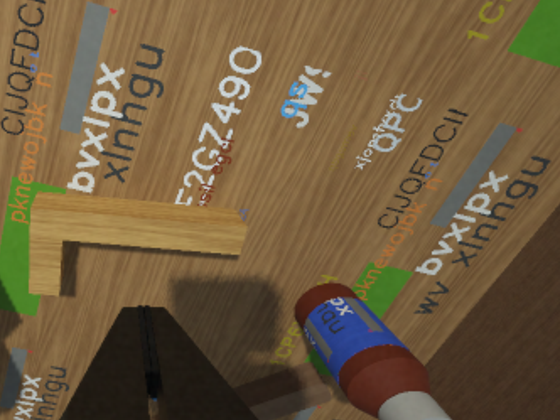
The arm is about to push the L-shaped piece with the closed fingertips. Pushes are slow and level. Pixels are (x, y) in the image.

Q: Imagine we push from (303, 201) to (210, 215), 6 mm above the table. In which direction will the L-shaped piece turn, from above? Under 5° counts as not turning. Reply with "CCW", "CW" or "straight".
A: straight

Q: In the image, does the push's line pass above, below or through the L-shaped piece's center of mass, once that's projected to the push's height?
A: Through it

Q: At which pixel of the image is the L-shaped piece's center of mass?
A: (113, 231)

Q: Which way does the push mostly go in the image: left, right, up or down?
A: left
